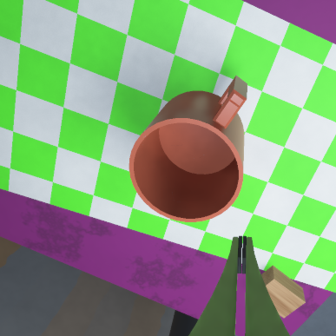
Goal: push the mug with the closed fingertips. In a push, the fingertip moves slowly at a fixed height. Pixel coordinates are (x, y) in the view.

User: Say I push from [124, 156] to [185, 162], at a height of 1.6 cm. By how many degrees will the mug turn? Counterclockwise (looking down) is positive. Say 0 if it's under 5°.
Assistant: 29
